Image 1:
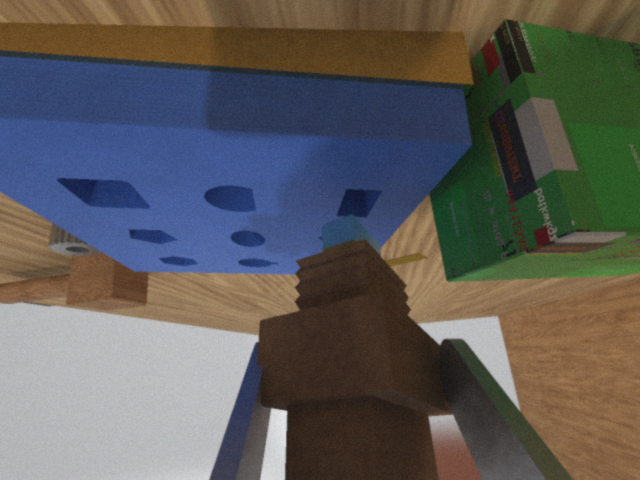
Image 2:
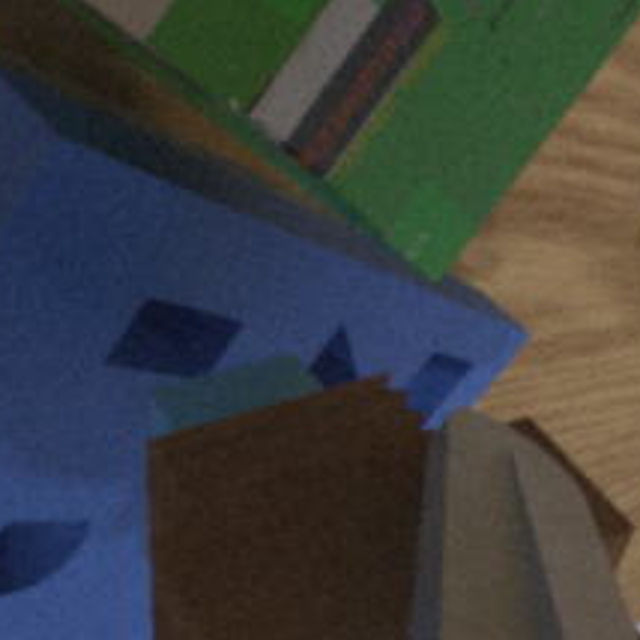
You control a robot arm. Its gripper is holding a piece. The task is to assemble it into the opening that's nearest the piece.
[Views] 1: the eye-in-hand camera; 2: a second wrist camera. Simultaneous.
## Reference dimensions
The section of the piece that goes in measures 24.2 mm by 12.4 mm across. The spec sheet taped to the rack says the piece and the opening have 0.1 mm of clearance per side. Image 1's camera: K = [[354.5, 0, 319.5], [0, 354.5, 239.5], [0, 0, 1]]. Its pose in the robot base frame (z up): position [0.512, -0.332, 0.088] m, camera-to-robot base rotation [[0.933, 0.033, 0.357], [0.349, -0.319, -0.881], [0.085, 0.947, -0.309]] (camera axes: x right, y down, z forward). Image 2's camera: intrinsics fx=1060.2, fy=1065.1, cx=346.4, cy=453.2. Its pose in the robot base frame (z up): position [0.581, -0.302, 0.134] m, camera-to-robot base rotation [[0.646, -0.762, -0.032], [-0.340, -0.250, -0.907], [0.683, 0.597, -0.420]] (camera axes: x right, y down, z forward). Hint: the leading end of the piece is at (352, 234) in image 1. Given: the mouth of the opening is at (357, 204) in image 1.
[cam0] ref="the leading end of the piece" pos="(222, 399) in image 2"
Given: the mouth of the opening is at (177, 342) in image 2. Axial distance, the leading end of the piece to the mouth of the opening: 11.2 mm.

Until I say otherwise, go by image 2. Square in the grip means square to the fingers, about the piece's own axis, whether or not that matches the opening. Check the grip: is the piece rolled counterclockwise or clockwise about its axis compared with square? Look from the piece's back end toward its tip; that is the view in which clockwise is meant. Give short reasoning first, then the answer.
Across its tip, its midline runs from (152, 418) to (288, 381)
Square in the fingers, that would run from (161, 386) to (277, 410)
So it's rolled about 30° counterclockwise
=> counterclockwise

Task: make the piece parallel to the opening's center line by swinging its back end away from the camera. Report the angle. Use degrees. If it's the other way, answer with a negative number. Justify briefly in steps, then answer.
If it were straight, the piece would be seen about 60° from end-on
It's seen about 47° from end-on
Its back end leans 60 - 47 = 13° closer to the camera, so its tip points farther from the camera
=> 13

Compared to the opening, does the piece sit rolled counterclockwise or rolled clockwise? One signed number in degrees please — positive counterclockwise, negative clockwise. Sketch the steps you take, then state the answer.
Across its tip, its midline runs from (152, 418) to (288, 381)
Matched to the opening, that would run from (165, 380) to (273, 416)
So it's rolled about 36° counterclockwise
=> 36

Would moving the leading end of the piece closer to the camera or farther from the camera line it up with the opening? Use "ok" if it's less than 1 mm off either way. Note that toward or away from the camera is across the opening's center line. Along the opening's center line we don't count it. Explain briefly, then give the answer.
Image 2: tip at (222, 399), opening at (177, 342)
Image 1: tip at (352, 234), opening at (357, 204)
Let g be the gap along the axis, d the offset away from image 2's camera, and s the offset to the right in image 2
s ≈ -0.9 mm
In image 2 it looks 10.9 mm out along the axis: 0.83 g + 0.56 d = 10.9
In image 1 it looks -2.4 mm across the axis (right is positive): -0.56 d + 0.83 s = -2.4
Solving: g = 11.1 mm, d = 3.0 mm
=> closer

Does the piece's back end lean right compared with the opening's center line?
no

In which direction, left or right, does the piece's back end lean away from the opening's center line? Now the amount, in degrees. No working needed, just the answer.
left, 6°
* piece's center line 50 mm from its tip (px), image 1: (363, 377)
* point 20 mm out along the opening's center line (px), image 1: (359, 256)
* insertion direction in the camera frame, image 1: [0.00, -0.95, 0.32]
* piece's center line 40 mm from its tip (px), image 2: (350, 584)
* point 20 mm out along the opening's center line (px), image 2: (254, 425)
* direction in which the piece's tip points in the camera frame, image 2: [-0.49, -0.64, 0.59]
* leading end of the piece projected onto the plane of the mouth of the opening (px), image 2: (180, 353)
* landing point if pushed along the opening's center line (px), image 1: (351, 206)

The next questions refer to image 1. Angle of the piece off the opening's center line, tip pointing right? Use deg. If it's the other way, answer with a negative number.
-2

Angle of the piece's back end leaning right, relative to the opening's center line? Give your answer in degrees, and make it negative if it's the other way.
2
